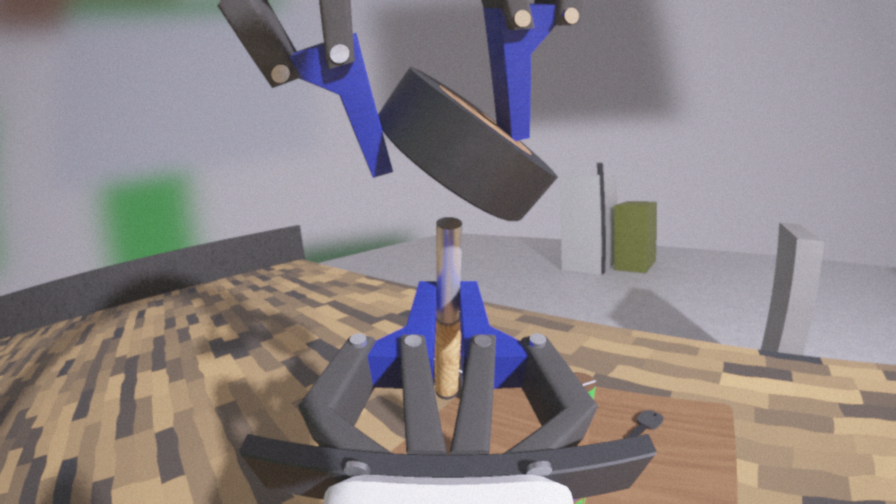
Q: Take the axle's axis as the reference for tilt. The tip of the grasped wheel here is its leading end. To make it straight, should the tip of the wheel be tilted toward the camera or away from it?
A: The tip should be tilted 4° away from the camera.
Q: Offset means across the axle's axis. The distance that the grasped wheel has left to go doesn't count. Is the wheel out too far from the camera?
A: Yes
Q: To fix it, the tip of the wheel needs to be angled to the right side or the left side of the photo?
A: It needs to be angled to the right side.
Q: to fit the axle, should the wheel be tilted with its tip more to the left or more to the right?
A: right
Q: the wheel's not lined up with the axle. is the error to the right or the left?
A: to the right
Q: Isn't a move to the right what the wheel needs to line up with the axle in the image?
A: No
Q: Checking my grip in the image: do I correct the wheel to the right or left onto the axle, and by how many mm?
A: Left, 0.7 mm
